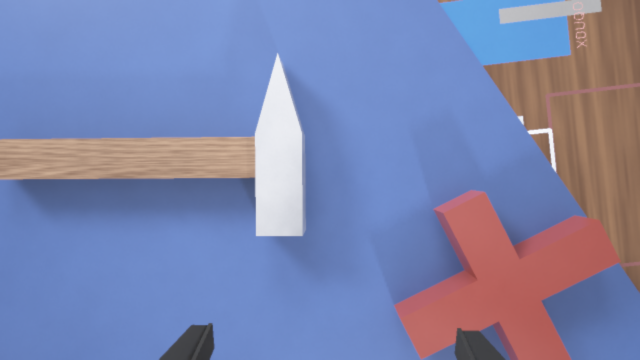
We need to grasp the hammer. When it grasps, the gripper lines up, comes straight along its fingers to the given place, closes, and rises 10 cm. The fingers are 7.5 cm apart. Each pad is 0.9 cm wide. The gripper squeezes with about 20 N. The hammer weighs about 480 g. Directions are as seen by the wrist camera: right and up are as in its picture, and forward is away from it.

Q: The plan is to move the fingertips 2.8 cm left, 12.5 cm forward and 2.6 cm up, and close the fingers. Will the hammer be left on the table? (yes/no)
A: no

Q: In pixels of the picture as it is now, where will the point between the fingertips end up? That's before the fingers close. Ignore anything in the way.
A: (280, 217)

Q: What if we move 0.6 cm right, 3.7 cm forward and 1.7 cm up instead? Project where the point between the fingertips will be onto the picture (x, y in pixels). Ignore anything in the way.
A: (346, 261)

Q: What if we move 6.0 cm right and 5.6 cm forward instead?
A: (464, 291)

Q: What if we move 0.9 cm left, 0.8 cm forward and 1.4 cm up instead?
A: (306, 285)

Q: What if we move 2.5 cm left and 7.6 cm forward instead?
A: (277, 280)
